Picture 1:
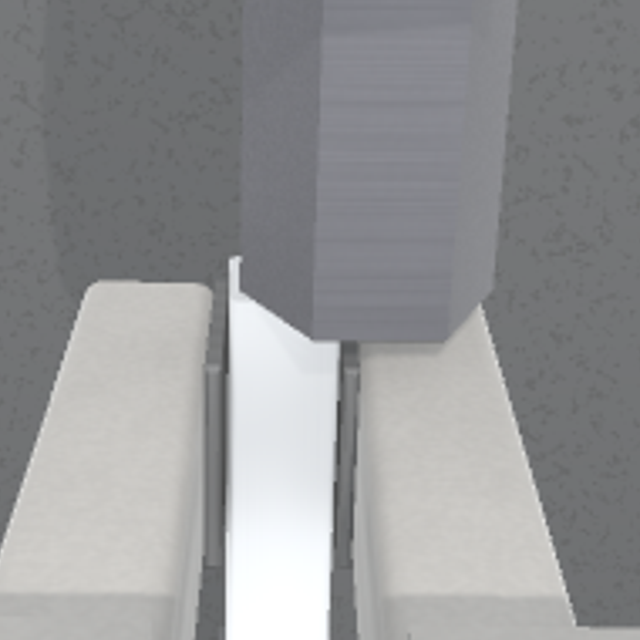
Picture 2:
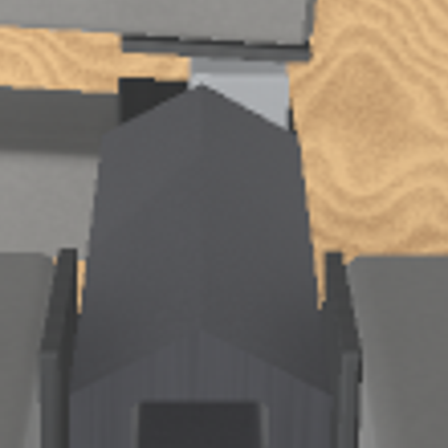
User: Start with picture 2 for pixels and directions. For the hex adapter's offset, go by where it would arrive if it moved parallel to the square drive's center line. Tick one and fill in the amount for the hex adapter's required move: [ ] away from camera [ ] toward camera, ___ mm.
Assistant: Toward camera, 6.8 mm
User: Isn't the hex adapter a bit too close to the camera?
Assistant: No
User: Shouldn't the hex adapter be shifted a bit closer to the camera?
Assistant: Yes
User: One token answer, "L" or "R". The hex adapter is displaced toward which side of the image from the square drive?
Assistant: L
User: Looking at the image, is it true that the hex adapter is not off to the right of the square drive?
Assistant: Yes
